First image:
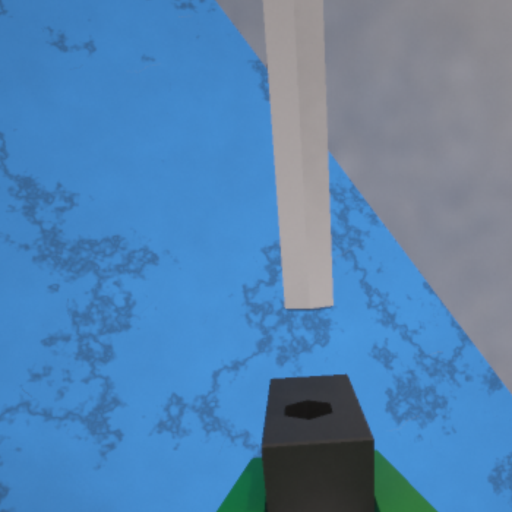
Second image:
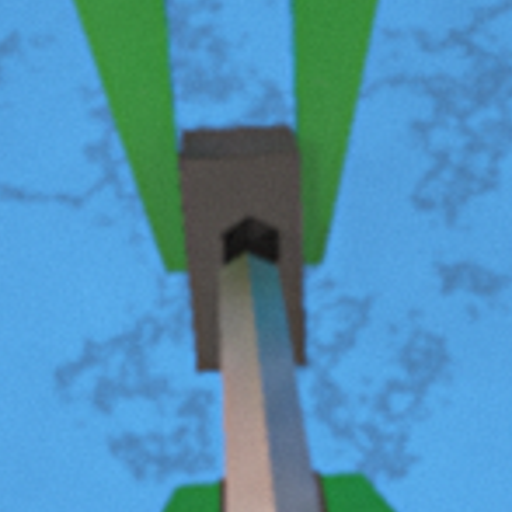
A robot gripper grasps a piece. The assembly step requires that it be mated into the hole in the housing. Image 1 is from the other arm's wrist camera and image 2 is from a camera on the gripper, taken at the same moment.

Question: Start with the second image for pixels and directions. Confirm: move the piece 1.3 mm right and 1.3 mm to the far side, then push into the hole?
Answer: Yes. It's already straight, so go ahead.
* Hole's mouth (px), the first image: (308, 409)
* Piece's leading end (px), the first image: (308, 307)
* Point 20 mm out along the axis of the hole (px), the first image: (303, 324)
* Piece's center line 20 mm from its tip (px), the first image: (303, 205)
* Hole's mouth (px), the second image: (251, 246)
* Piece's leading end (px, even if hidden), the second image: (248, 283)
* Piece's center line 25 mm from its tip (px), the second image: (254, 344)
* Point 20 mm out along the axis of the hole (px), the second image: (255, 282)
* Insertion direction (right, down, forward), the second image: [-0.10, -0.43, 0.90]
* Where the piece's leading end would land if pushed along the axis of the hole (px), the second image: (244, 241)
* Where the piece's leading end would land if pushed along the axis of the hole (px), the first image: (314, 410)
